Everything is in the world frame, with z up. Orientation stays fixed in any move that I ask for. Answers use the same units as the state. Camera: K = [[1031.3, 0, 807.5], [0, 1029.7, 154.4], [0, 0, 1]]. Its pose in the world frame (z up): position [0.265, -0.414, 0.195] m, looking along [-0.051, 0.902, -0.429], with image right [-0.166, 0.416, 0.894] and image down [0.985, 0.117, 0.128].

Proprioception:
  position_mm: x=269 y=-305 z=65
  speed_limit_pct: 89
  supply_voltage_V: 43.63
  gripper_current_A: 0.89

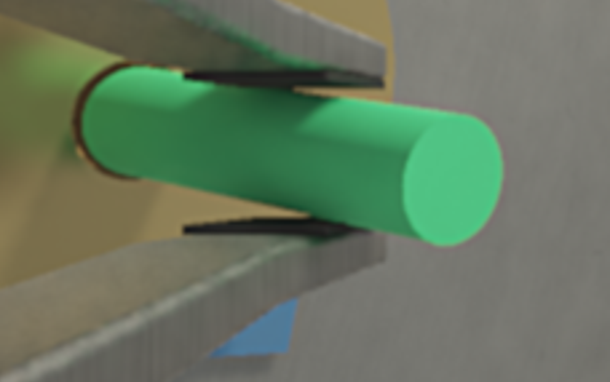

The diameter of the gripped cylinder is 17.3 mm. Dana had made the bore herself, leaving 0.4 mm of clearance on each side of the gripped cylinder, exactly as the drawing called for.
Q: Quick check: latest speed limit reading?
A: 89%

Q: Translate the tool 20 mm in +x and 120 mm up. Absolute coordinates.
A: x=289 y=-305 z=185
